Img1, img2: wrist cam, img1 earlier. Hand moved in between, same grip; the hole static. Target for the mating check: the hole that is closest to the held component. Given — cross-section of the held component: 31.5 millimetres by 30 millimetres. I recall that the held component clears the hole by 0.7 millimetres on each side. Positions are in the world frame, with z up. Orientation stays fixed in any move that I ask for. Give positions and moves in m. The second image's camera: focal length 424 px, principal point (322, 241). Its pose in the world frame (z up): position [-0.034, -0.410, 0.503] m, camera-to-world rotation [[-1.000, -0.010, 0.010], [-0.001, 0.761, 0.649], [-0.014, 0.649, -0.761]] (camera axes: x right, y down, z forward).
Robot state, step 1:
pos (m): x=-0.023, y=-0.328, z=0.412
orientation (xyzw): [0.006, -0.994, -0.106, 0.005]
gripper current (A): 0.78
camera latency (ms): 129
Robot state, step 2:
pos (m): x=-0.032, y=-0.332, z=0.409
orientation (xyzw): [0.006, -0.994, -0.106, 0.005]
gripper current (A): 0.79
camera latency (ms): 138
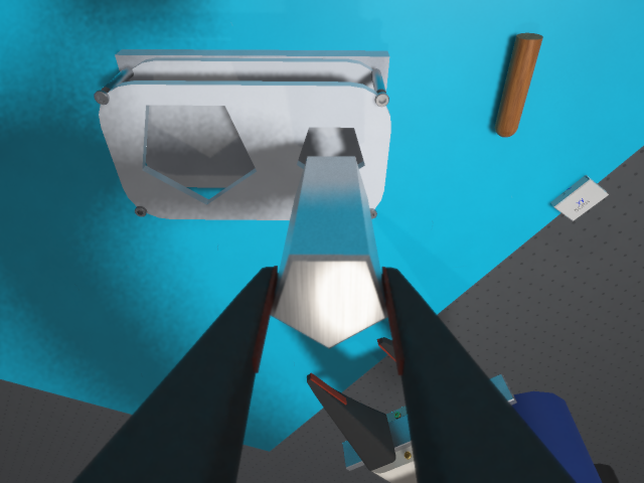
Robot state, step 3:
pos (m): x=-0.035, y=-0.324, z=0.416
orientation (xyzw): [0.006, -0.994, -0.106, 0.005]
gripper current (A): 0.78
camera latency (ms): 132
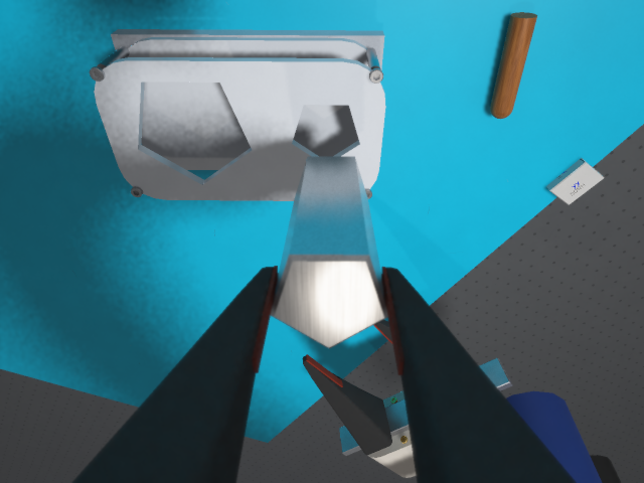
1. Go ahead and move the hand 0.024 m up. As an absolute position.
x=-0.035, y=-0.324, z=0.440
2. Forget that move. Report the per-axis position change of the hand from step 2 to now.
x=-0.003, y=0.008, z=0.007
